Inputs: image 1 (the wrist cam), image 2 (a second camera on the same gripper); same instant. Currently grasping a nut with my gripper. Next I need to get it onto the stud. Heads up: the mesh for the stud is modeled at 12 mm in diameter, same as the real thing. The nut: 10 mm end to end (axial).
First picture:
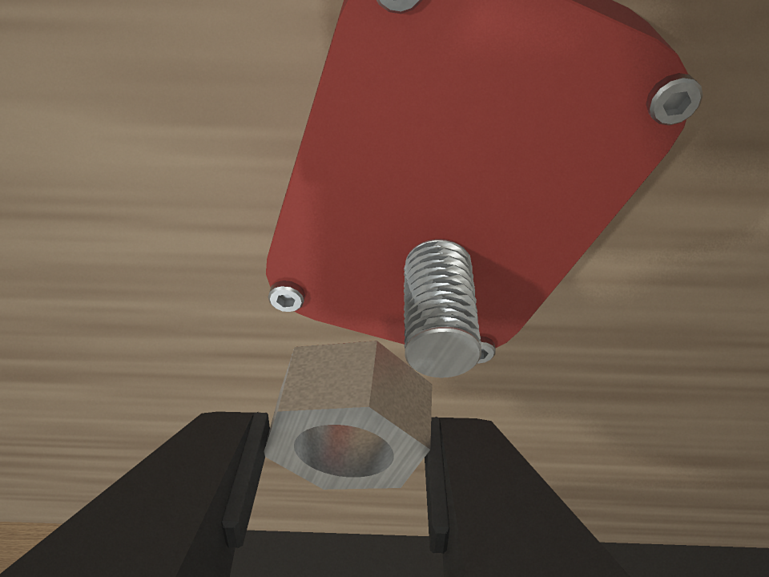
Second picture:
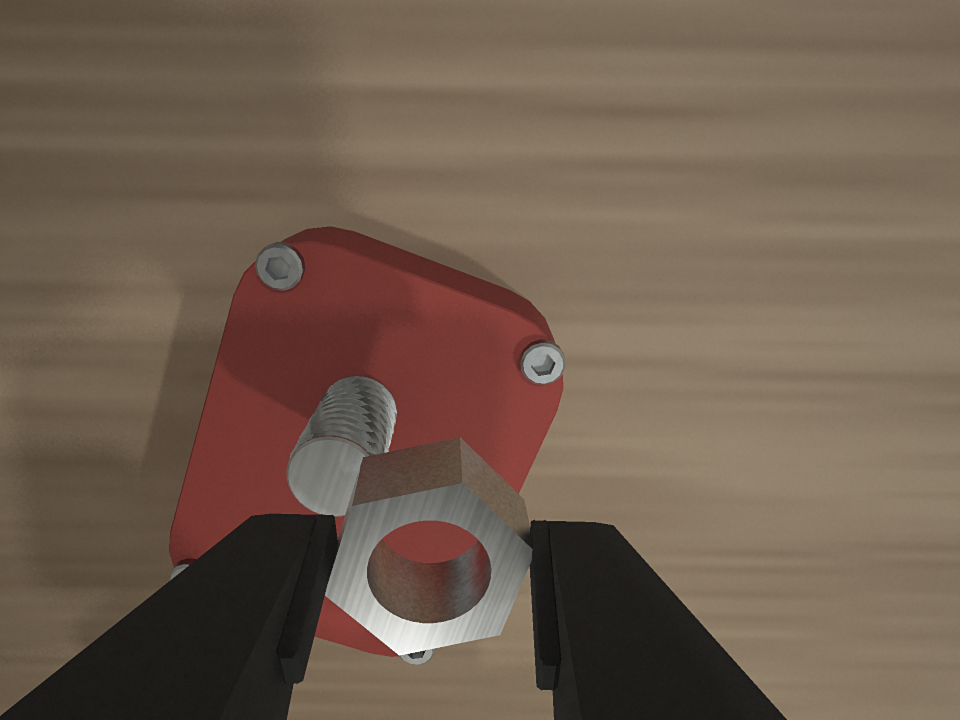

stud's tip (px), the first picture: (443, 355)
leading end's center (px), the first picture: (353, 386)
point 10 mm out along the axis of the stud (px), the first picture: (446, 412)
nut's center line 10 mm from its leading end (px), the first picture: (344, 451)
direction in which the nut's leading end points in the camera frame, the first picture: [0.08, -0.69, 0.72]
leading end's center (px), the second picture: (430, 517)
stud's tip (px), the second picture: (331, 478)
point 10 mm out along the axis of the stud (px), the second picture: (313, 524)
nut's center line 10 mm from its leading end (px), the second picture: (429, 572)
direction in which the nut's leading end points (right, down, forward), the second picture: [-0.05, -0.35, 0.94]
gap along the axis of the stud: 6.9 mm
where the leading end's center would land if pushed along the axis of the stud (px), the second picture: (434, 486)
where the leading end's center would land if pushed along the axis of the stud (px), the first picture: (357, 349)
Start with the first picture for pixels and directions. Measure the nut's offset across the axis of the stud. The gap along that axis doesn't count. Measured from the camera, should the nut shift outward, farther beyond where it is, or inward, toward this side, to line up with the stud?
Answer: Outward
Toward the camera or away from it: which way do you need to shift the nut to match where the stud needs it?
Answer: Away
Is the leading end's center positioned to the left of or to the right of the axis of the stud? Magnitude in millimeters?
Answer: left, 12.9 mm
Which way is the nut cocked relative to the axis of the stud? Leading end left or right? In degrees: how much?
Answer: right, 3.1°
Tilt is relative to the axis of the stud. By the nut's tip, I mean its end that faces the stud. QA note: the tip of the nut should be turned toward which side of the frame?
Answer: Left
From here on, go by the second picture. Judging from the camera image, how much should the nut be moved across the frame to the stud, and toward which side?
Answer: 12.7 mm toward the left
